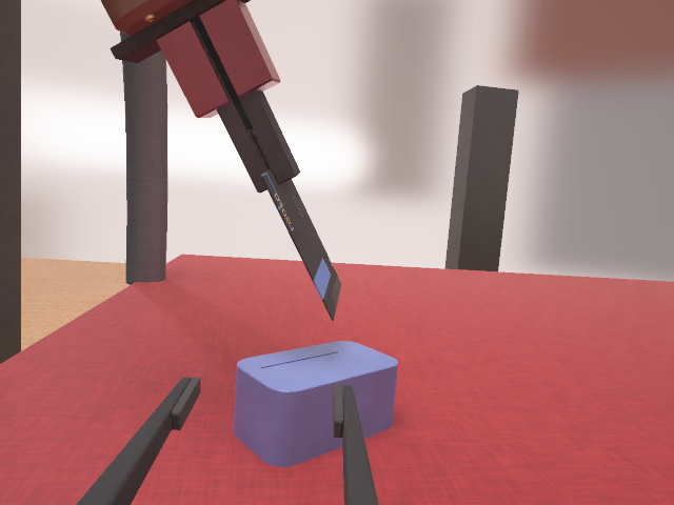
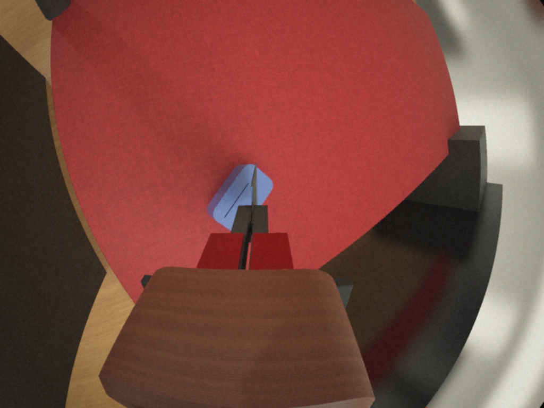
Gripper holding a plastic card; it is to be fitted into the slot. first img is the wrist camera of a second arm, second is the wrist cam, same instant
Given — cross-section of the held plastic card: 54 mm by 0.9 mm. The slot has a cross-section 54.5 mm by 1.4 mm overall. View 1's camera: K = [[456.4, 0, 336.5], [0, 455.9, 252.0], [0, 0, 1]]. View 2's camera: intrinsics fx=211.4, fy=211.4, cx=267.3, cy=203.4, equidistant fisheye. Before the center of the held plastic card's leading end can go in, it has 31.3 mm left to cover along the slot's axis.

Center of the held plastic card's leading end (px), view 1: [337, 301]
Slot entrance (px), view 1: [302, 359]
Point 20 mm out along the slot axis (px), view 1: [304, 325]
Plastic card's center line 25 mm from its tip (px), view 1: [319, 264]
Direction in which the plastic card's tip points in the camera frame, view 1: [0.41, 0.88, 0.24]
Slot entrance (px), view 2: [236, 200]
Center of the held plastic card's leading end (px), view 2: [256, 184]
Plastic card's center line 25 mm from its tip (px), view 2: [255, 192]
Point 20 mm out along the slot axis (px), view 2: [242, 202]
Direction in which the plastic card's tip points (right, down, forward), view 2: [-0.01, -0.38, 0.92]
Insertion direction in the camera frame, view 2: [-0.47, -0.14, 0.87]
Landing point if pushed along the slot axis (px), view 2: [246, 183]
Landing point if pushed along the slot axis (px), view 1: [333, 351]
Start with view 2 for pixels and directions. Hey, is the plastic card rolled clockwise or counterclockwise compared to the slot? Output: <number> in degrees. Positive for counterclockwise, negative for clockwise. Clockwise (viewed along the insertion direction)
42
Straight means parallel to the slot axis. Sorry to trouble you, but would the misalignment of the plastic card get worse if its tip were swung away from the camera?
Yes
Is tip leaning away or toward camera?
away
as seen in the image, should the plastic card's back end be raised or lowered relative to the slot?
it should be raised.
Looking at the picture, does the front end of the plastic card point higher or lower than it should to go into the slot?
higher
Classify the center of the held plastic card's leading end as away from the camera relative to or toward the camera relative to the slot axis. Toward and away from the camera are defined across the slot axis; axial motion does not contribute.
Away
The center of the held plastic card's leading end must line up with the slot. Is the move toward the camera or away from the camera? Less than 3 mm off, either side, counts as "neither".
Toward
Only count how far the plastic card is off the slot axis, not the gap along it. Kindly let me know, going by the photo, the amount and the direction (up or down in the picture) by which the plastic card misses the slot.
Up, 23.6 mm
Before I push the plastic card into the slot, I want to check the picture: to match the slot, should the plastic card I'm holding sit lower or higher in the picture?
lower
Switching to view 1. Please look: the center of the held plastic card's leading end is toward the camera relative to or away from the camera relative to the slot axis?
Away
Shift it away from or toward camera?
Toward
